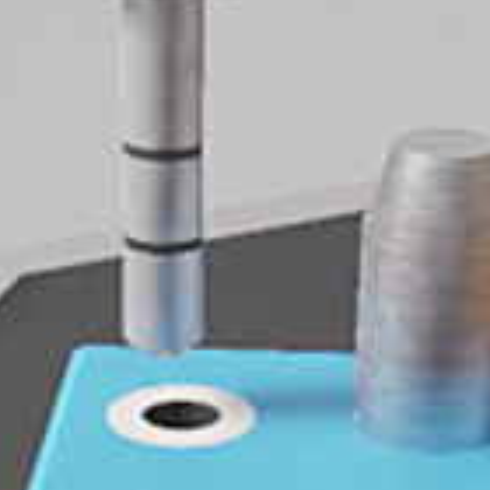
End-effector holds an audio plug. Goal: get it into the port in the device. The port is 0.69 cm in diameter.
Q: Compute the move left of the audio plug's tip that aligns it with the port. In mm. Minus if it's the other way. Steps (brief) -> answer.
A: Tip at (163, 346), port at (181, 415)
Gap along the axis ≈ 5.6 mm
Pushed straight in, it lands at (164, 409)
Its miss has a component of 17.4 px left
Scale that way ≈ 11.99 px/mm
Offset = 17.4 / 11.99 = 1.5 mm
=> -1.5

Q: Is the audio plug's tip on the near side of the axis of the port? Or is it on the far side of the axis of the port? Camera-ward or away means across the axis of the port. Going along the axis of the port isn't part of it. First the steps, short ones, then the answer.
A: Tip at (163, 346), port at (181, 415)
Gap along the axis ≈ 5.6 mm
Pushed straight in, it lands at (164, 409)
Its miss has a component of 6.2 px to the far side
Scale that way ≈ 4.82 px/mm
Offset = 6.2 / 4.82 = 1.3 mm
=> far side

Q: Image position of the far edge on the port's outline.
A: (181, 399)

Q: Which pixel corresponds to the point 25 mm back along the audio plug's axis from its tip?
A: (162, 41)

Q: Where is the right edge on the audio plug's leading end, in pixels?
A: (190, 347)

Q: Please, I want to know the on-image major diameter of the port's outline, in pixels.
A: 82 px

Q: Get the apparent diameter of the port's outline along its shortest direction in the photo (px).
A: 33 px

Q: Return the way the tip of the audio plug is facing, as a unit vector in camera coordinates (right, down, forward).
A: [-0.04, 0.89, 0.46]

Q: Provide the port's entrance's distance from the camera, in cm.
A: 16.0 cm

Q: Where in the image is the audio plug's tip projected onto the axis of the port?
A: (181, 352)

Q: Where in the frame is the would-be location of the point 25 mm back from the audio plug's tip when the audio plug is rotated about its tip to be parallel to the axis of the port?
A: (161, 41)
